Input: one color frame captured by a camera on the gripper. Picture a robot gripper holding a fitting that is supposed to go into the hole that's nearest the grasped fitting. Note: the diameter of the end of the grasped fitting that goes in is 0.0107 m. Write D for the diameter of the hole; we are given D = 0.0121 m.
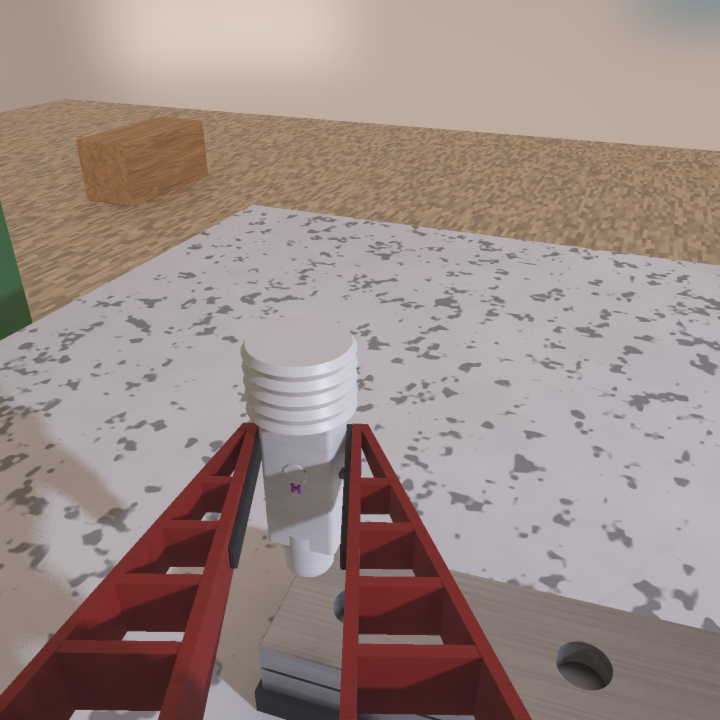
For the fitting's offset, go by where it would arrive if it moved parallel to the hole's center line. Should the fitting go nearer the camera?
No
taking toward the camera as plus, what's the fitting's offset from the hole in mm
+4 mm
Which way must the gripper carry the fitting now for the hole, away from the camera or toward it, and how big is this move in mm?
Away from the camera, 4 mm.
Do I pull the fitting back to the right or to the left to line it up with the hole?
right
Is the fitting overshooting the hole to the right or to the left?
left
